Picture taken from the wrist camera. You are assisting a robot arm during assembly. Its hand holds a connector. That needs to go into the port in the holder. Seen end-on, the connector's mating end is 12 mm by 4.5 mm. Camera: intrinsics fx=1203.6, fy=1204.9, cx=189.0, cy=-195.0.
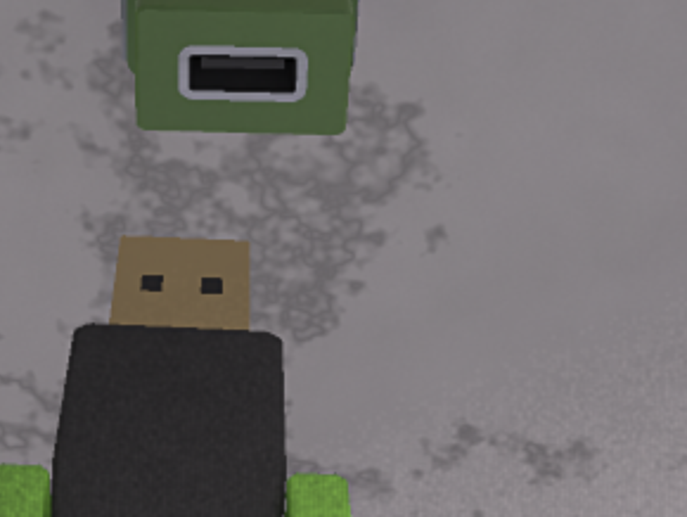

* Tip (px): (184,254)
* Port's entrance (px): (242,73)
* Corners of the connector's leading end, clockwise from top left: (120,233), (250,238), (248,274), (120,269)
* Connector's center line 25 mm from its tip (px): (167,510)
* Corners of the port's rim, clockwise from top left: (188,53), (298,56), (296,93), (188,90)
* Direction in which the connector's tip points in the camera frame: [0.05, -0.43, 0.90]
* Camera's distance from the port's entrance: 14.4 cm
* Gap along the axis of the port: 30 mm
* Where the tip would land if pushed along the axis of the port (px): (192,65)
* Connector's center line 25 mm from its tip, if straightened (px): (174,501)
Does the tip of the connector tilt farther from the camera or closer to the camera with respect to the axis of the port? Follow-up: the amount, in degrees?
Closer, 2.4°
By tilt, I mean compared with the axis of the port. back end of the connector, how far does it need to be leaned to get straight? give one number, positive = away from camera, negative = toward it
-2.4°
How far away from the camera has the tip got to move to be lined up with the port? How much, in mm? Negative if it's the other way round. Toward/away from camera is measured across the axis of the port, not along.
1
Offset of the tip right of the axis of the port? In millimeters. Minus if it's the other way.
-6
